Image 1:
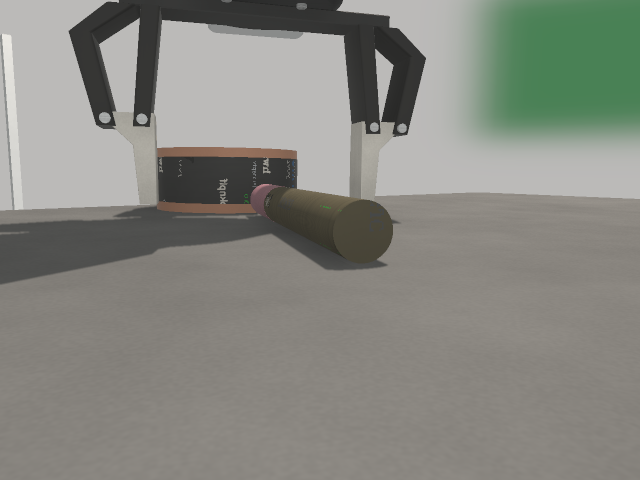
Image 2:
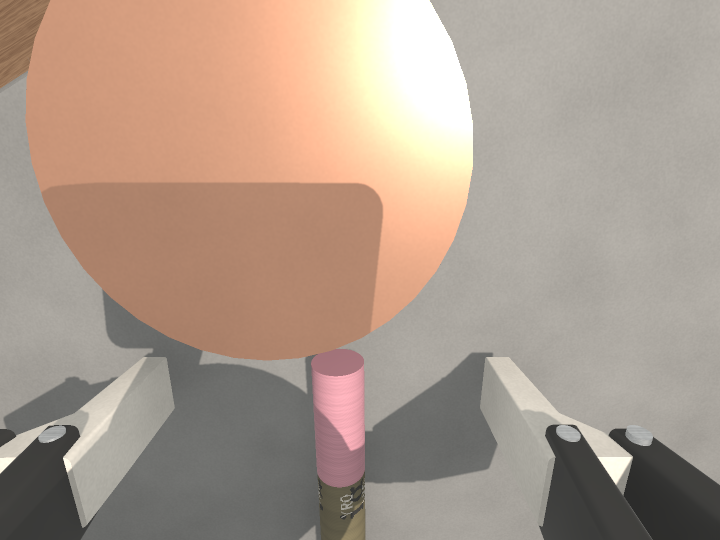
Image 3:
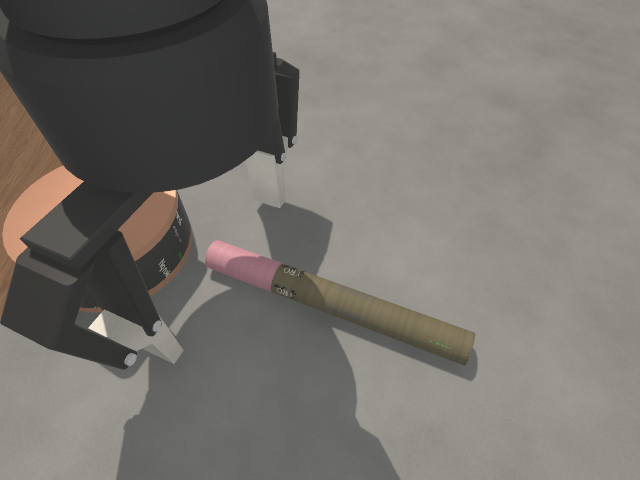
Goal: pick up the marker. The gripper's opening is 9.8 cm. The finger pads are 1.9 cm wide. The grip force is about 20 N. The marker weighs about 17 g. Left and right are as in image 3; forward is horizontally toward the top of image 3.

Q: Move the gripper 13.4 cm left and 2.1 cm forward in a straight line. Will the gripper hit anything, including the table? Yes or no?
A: Yes
